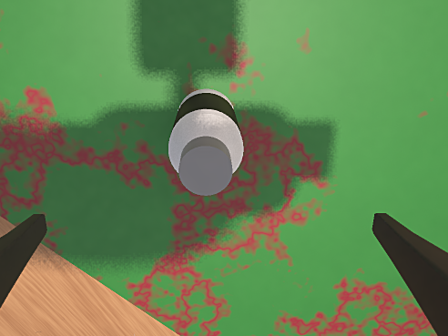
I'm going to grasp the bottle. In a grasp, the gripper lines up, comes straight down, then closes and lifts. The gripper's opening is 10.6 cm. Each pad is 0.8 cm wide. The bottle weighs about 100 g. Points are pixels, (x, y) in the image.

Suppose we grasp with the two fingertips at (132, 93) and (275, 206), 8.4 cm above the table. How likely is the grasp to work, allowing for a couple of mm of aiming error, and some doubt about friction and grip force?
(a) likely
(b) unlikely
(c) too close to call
a
